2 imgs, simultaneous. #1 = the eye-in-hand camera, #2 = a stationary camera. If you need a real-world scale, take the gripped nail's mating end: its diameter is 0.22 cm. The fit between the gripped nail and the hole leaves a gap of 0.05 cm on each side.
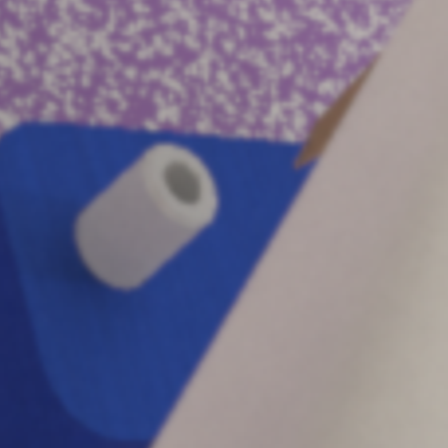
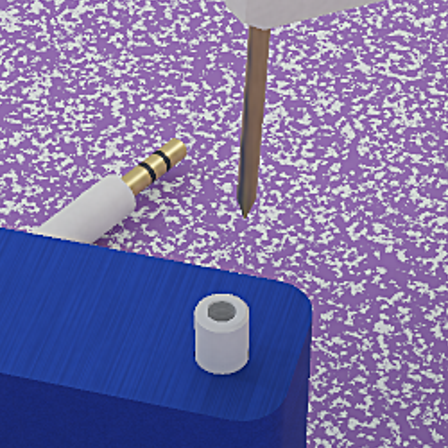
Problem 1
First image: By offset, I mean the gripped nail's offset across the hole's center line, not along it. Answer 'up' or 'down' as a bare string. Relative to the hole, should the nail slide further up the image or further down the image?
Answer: up
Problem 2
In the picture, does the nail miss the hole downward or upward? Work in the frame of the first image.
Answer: It misses downward in the picture.
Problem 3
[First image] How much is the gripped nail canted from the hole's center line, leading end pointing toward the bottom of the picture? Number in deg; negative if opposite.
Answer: 4
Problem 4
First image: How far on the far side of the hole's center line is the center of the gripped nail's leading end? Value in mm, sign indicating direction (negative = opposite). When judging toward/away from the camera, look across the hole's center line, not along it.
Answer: -3.6
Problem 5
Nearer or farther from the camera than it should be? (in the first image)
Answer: nearer
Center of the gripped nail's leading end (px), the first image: (295, 166)
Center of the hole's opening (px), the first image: (183, 181)
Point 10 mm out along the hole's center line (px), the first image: (286, 89)
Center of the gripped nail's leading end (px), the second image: (244, 217)
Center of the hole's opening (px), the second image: (222, 310)
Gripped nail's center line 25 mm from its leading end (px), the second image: (258, 45)
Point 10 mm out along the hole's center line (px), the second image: (222, 245)
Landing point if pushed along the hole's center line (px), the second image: (243, 279)
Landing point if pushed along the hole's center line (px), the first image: (195, 255)
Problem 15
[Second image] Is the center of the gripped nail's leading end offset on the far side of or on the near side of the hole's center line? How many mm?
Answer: Far side, 4.9 mm
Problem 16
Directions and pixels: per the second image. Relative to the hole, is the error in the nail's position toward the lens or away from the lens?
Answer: Away from the lens
